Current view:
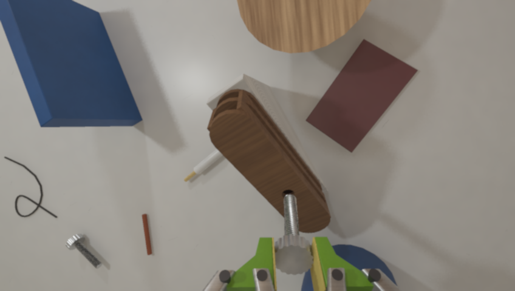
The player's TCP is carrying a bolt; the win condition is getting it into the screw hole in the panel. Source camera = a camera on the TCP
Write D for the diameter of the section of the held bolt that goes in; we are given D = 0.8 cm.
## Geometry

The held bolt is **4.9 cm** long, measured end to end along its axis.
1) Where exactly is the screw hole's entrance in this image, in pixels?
(288, 194)
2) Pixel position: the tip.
(290, 198)
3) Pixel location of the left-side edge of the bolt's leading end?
(284, 199)
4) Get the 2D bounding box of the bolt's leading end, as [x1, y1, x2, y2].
[284, 193, 295, 203]
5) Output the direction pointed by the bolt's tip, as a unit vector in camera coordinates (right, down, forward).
[0.09, -0.40, 0.91]
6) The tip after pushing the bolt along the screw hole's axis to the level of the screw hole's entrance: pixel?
(288, 190)
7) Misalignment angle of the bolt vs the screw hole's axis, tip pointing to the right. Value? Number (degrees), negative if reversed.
+3.1
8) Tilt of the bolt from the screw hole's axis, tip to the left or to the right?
Right
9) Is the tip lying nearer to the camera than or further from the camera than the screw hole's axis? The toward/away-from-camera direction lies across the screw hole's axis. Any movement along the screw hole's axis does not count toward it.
Nearer
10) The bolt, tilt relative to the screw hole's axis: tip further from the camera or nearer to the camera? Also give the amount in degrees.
11.7 degrees further
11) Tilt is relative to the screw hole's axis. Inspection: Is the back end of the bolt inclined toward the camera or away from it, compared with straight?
The back end is inclined 11.7° toward the camera.
